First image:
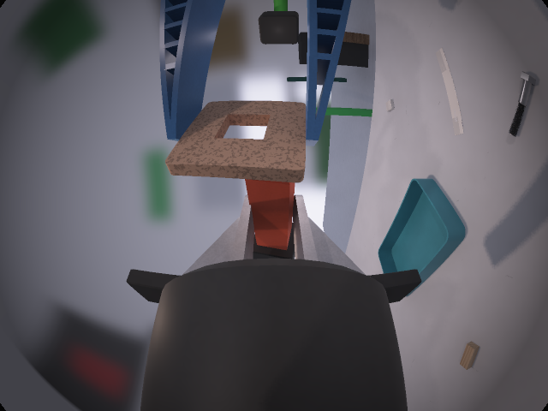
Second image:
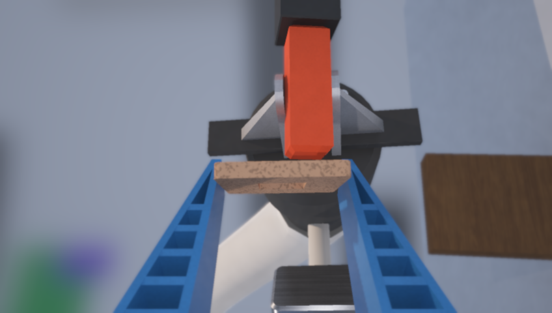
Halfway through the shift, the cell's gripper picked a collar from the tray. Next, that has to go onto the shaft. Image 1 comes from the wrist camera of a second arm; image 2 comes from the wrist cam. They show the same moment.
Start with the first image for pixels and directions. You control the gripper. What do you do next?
Swing the collar's tail end 2 degrees away from the camera, pivoting on its leading end. Twist it 6 degrees clockwise, as seen from its tail end. Move the collar 8.9 mm right and 7.5 mm towards the camera. Then slide it straight on.
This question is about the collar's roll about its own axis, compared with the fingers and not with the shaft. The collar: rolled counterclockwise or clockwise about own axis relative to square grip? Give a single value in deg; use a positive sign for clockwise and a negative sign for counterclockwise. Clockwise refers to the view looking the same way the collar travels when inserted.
0
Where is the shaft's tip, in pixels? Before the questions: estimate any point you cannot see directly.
(271, 162)
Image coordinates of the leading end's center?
(245, 137)
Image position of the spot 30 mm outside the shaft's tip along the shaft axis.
(268, 82)
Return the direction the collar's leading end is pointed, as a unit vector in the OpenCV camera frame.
[0.01, 0.61, 0.80]
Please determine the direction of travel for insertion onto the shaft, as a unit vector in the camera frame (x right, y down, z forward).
[0.03, 0.63, 0.77]
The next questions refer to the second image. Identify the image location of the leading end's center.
(281, 172)
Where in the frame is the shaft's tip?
(308, 155)
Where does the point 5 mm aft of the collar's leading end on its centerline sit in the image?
(281, 185)
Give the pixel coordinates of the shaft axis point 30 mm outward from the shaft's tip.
(309, 236)
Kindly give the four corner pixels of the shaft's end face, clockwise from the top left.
(294, 151), (327, 152), (320, 159), (290, 159)
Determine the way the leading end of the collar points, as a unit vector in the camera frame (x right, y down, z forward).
[-0.02, -0.98, 0.20]
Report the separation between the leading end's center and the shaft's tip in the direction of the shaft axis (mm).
7.3 mm
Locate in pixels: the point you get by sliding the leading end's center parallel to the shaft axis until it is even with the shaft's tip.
(281, 152)
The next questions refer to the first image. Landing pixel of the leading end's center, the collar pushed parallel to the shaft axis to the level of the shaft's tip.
(247, 153)
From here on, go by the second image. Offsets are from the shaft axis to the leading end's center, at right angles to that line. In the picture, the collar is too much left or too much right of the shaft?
Too much left
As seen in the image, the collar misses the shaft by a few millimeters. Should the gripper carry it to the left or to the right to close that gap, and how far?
To the right, 10.1 mm
